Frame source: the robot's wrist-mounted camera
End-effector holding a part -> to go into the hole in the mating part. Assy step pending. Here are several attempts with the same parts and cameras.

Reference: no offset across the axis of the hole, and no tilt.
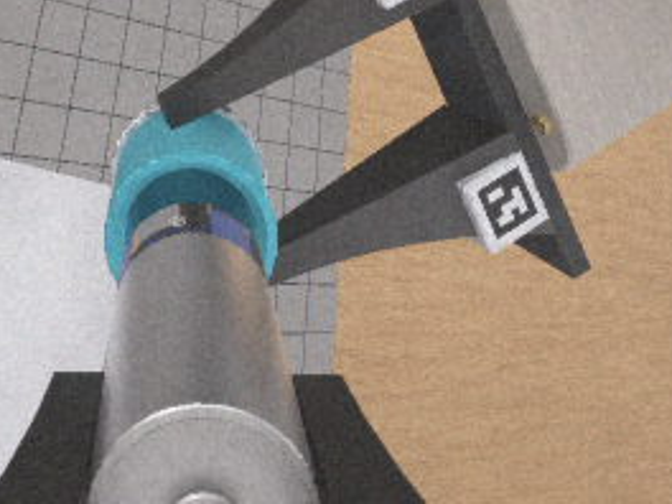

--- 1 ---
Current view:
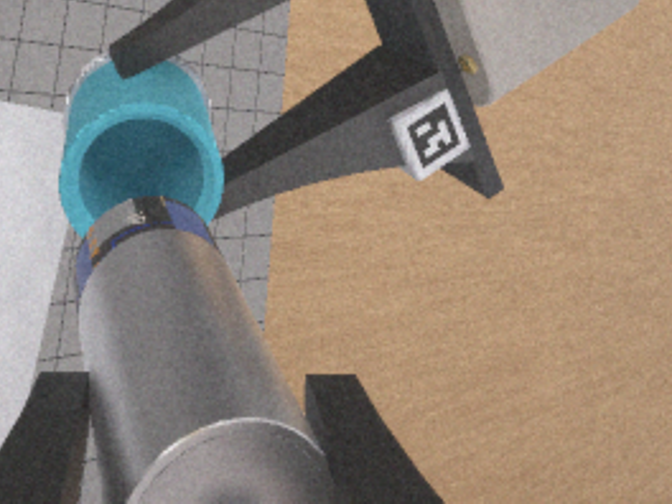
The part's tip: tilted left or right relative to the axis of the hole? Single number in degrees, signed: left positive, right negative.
+9

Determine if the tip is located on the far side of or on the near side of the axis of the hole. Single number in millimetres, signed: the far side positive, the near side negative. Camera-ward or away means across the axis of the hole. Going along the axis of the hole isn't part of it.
+3.8
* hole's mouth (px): (141, 183)

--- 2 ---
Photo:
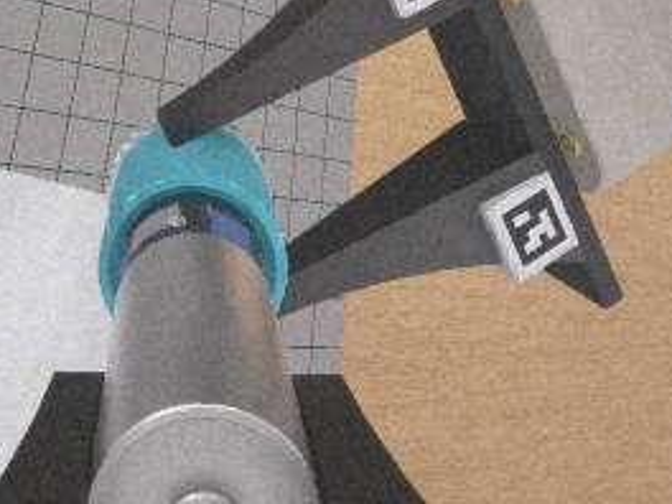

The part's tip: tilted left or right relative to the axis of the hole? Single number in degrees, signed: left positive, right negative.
0

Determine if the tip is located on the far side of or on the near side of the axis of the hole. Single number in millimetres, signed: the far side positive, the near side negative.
0.0
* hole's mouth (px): (192, 269)

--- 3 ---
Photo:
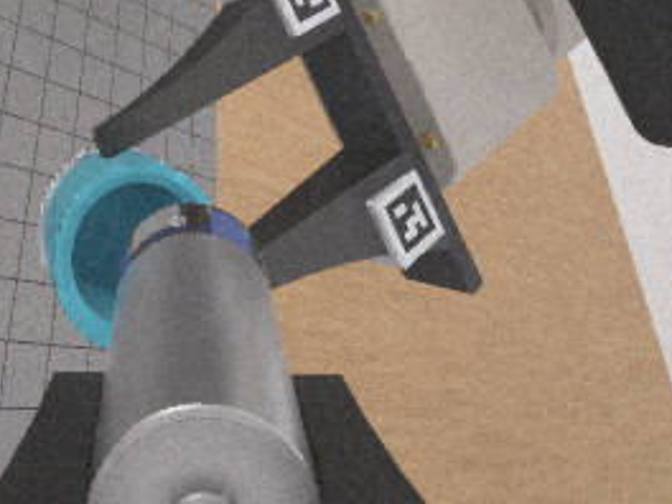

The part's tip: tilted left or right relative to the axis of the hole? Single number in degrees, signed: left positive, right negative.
-13
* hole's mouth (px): (139, 255)

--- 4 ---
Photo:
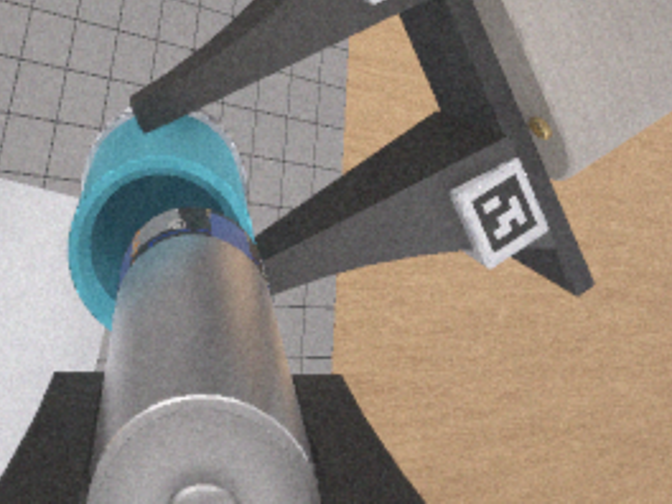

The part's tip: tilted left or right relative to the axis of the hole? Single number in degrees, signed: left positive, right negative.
0

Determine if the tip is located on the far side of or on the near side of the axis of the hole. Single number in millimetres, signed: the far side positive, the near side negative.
+3.9
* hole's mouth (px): (161, 251)

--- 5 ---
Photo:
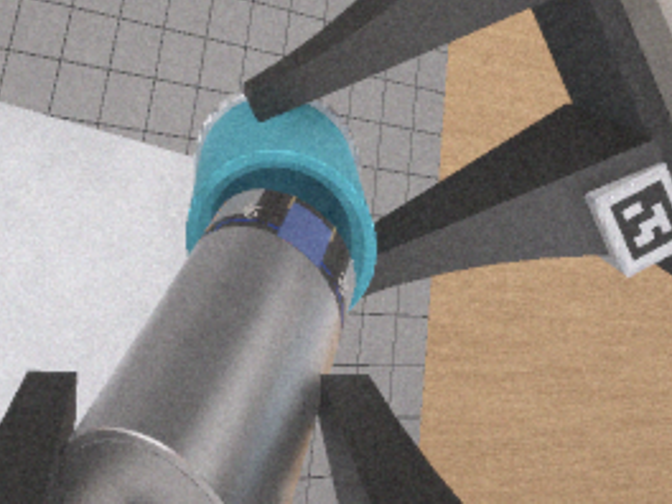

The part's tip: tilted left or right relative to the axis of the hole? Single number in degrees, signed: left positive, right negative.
-18

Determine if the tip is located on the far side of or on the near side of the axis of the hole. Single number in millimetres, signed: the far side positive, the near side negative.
-0.2
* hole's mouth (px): (279, 243)

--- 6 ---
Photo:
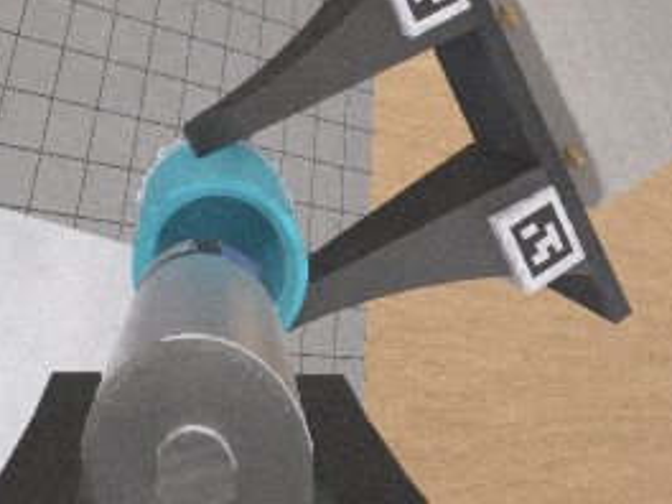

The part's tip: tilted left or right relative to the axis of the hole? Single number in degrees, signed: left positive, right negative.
-2

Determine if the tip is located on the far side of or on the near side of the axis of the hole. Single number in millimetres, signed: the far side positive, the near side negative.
+3.3
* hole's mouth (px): (219, 269)

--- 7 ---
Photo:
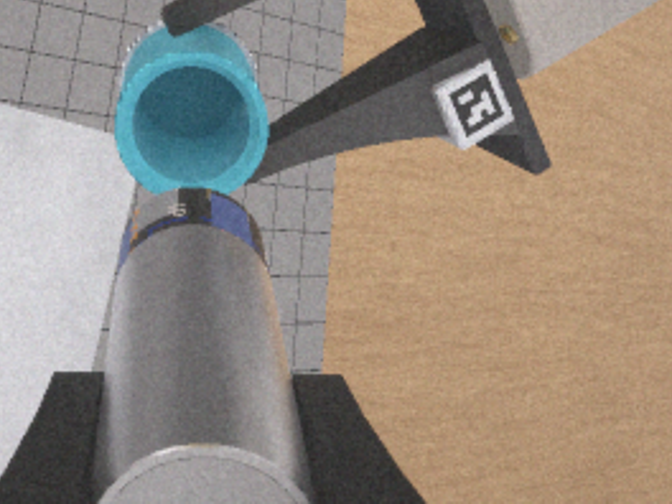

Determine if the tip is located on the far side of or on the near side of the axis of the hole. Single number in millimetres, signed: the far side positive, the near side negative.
+11.5
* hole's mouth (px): (191, 128)
